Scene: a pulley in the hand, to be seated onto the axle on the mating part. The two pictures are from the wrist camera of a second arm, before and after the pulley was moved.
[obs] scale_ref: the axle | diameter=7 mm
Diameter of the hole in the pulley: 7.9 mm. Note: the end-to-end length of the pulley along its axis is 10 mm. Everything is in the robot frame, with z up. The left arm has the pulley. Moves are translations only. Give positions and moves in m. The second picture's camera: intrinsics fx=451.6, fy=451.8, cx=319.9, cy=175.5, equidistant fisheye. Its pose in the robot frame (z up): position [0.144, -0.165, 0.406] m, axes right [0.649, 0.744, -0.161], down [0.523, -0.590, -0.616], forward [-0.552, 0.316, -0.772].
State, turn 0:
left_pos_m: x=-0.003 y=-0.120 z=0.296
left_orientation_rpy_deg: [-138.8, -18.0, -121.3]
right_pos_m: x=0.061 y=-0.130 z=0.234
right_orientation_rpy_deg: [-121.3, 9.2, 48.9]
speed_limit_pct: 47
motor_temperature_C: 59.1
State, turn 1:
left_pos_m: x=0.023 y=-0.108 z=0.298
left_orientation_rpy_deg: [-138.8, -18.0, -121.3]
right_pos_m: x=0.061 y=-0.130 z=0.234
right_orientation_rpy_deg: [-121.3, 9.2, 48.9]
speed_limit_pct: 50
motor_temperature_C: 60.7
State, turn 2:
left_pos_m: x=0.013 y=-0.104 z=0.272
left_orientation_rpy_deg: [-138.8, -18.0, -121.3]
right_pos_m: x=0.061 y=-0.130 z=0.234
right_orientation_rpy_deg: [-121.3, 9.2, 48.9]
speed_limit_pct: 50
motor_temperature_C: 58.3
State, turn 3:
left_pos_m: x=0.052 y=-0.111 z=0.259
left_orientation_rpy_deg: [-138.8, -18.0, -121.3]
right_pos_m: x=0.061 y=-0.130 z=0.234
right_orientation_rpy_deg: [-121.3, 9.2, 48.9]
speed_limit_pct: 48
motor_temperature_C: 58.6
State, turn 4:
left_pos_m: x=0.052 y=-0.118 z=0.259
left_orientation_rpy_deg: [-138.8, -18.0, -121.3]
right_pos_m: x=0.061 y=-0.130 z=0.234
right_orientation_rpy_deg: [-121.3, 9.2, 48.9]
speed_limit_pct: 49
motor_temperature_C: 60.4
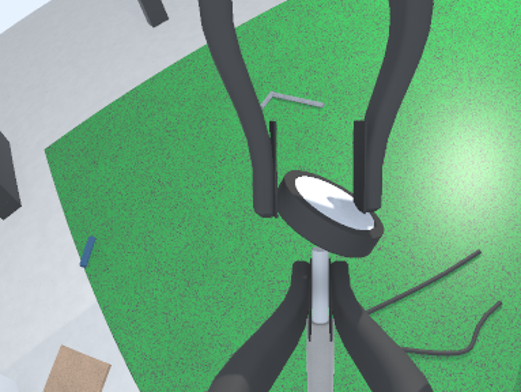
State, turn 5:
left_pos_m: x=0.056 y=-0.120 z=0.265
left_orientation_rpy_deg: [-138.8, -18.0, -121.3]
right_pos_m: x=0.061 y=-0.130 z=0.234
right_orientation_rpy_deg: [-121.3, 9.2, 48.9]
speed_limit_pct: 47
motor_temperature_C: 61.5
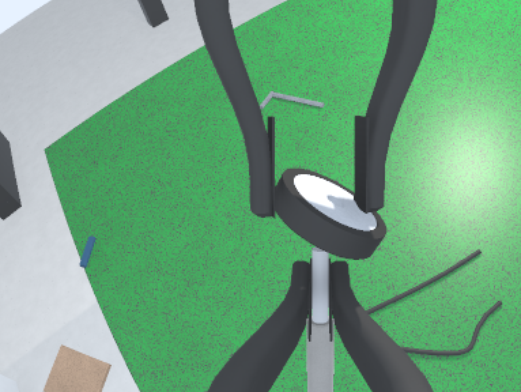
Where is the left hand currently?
x=0.056 y=-0.120 z=0.265
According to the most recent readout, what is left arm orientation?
[-138.8, -18.0, -121.3]
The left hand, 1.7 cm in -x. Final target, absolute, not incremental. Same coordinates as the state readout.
x=0.039 y=-0.120 z=0.265
